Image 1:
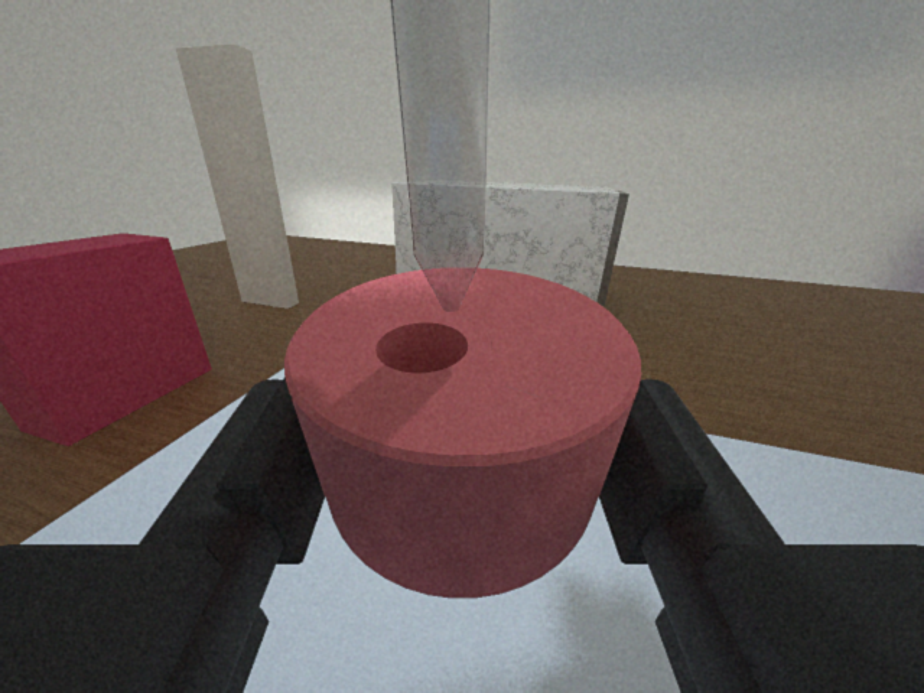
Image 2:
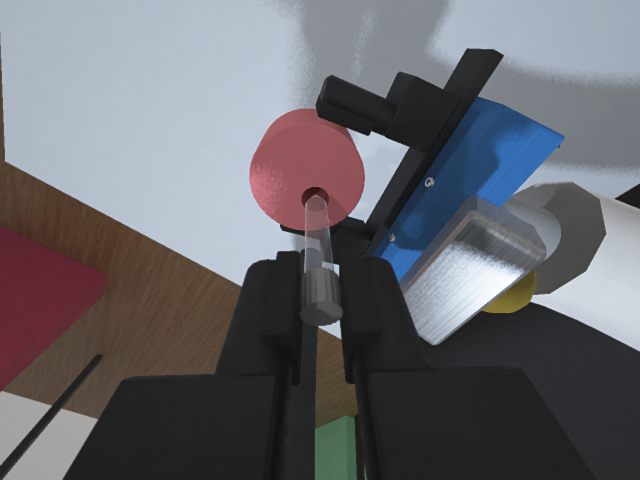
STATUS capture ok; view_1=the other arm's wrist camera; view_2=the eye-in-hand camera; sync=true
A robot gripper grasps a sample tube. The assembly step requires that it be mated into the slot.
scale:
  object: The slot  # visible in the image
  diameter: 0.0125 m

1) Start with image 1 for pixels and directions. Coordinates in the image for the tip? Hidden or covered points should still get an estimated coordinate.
[451, 308]

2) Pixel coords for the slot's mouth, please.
[422, 345]

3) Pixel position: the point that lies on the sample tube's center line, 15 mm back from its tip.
[446, 184]

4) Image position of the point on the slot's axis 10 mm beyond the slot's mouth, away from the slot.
[417, 275]

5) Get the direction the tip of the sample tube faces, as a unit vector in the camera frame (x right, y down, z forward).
[0.01, 0.83, 0.56]

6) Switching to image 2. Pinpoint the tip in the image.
[315, 196]

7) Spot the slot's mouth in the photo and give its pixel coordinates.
[315, 199]

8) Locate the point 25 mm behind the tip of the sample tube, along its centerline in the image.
[317, 233]

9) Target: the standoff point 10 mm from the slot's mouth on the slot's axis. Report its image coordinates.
[315, 211]

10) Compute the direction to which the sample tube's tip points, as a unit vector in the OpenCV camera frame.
[-0.04, -0.63, 0.77]

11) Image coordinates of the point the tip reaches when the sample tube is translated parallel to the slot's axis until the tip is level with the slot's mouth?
[315, 191]

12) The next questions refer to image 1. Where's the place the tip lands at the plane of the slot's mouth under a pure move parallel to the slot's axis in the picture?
[451, 340]

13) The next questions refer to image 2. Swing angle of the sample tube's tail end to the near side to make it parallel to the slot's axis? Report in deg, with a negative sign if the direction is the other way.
1

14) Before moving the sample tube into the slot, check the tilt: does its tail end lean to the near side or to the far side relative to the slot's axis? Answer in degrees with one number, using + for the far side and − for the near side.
1

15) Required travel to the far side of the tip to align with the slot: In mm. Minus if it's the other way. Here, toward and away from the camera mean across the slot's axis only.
4.1

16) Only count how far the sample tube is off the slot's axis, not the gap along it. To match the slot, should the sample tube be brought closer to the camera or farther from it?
Farther

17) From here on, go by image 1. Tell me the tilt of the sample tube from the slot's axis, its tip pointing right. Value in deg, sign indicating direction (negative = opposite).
1
